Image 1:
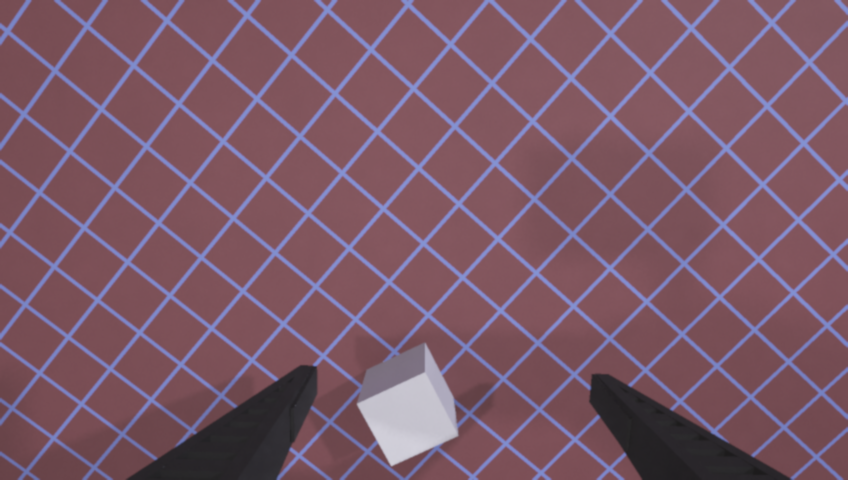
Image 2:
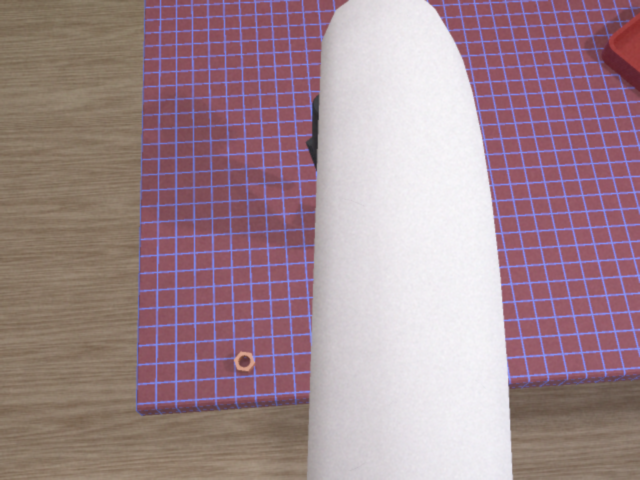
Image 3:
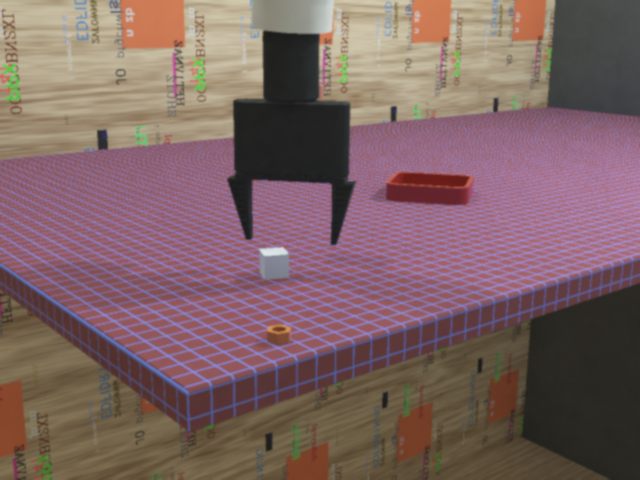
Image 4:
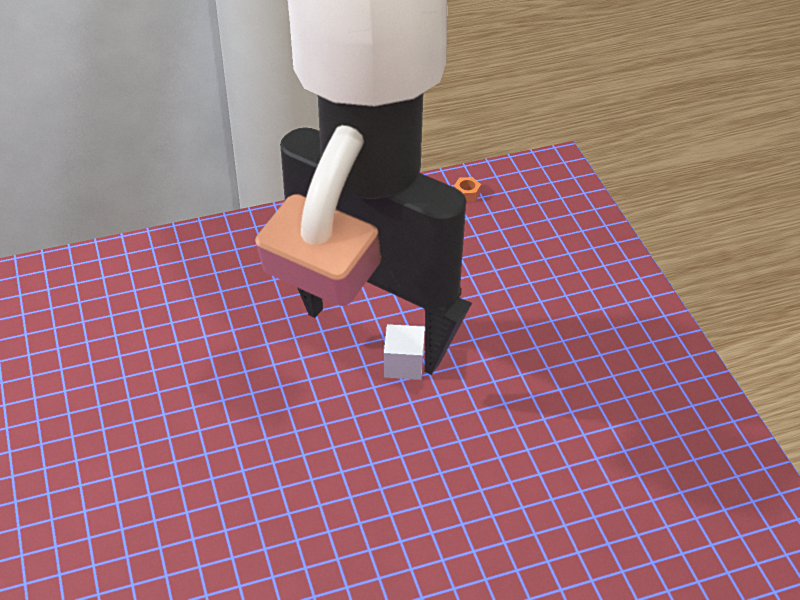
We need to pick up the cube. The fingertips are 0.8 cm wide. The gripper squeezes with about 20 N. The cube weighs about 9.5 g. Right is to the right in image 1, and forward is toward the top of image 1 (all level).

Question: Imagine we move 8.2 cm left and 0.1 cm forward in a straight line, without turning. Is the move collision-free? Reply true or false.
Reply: true
